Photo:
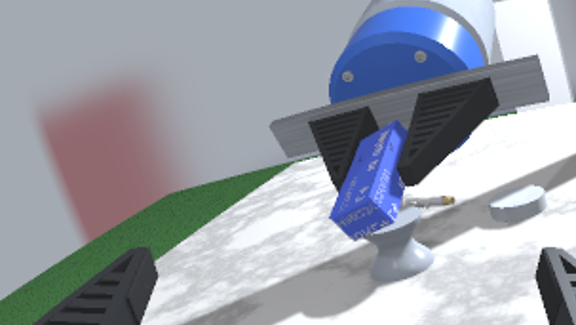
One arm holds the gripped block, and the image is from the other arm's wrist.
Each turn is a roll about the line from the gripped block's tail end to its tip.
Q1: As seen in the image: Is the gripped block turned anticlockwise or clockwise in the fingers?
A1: anticlockwise
